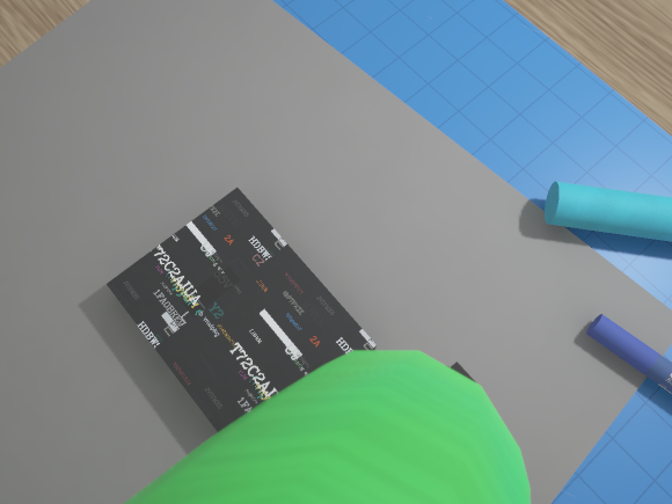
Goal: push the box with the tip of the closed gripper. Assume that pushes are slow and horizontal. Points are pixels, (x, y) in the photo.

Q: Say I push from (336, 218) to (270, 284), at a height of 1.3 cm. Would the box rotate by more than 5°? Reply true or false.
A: false
